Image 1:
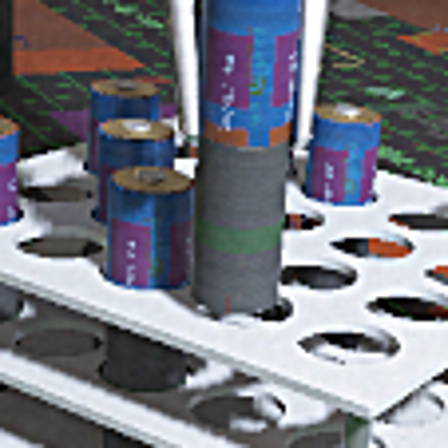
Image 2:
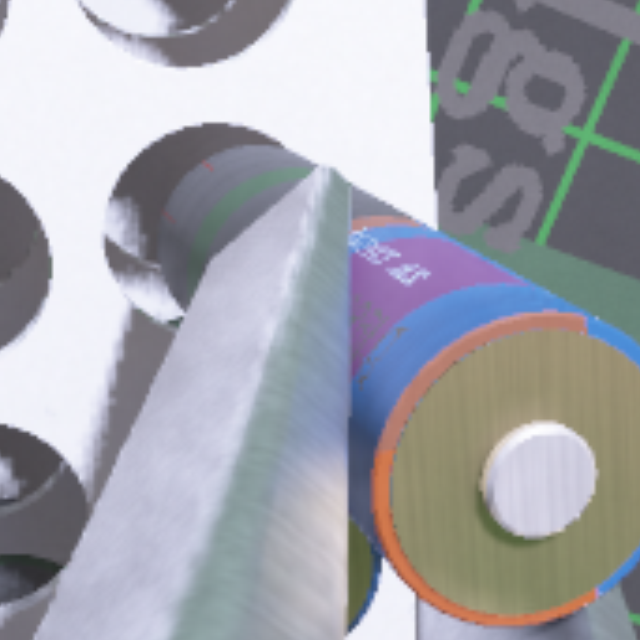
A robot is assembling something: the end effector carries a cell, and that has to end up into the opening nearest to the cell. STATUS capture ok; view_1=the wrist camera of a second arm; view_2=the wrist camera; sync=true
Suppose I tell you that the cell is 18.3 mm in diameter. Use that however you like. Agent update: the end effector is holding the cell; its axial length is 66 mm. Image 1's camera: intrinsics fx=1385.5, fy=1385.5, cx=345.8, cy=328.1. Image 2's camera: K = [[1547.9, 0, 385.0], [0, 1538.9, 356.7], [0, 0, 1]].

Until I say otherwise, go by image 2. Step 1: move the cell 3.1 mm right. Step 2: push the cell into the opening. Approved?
No. That move goes the wrong way. Tilt the cell's rear end 4 degrees left and 3 degrees down in the image, pivoting on its leading end. Shift the cell 3.1 mm left. Then push it straight in.
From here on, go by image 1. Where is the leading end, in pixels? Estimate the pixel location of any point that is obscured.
(234, 295)
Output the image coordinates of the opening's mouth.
(244, 305)
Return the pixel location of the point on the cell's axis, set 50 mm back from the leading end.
(248, 62)
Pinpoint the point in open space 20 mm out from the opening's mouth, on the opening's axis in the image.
(250, 215)
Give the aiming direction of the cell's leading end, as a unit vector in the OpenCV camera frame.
[-0.09, 0.87, 0.49]
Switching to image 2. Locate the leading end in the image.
(254, 242)
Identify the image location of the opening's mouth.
(215, 233)
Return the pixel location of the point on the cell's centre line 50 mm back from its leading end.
(439, 396)
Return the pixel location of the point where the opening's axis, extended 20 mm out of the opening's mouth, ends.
(250, 292)
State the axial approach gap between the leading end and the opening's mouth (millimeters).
3.3 mm
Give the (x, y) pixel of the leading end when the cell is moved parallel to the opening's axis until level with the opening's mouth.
(249, 233)
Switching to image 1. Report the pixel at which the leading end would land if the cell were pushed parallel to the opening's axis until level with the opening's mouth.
(233, 309)
